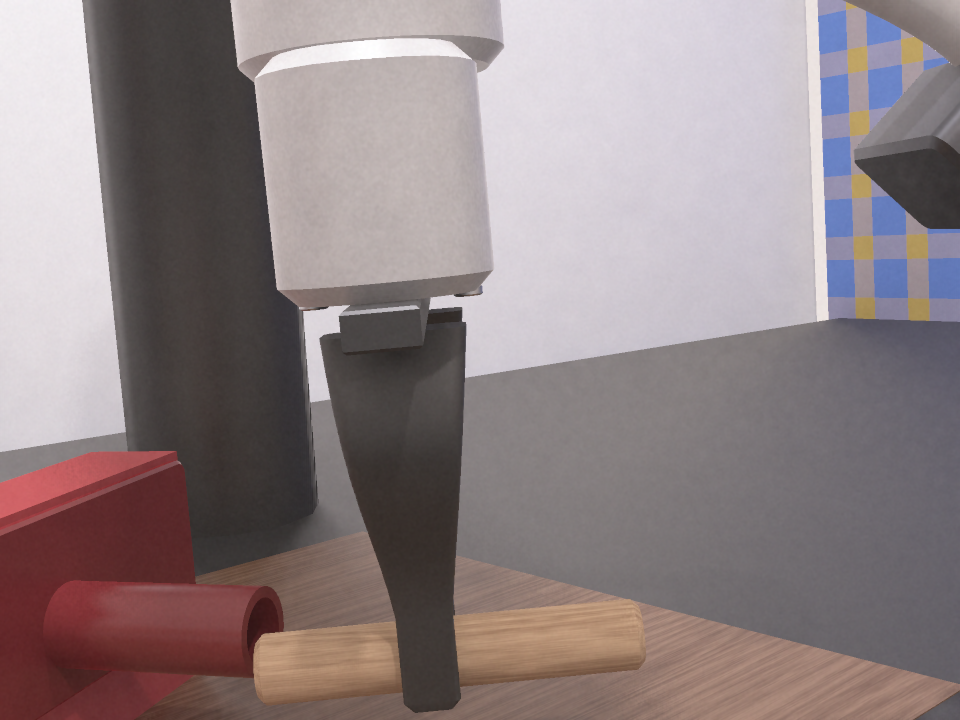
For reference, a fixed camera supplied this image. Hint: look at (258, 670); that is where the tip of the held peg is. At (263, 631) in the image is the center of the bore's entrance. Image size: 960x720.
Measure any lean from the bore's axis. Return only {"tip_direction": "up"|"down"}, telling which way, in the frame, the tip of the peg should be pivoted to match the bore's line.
{"tip_direction": "up"}

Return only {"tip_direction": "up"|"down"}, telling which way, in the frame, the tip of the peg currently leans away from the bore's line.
{"tip_direction": "down"}

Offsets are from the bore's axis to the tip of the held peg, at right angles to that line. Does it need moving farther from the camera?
Yes.

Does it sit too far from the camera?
No.

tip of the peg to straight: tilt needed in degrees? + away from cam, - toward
+17°
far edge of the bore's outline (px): (278, 633)
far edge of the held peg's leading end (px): (263, 671)
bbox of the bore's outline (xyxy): [246, 597, 278, 666]
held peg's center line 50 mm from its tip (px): (525, 644)
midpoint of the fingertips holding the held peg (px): (433, 691)
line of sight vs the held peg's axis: 80 degrees
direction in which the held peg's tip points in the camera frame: [-1.00, 0.09, -0.02]
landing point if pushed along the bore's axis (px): (241, 669)
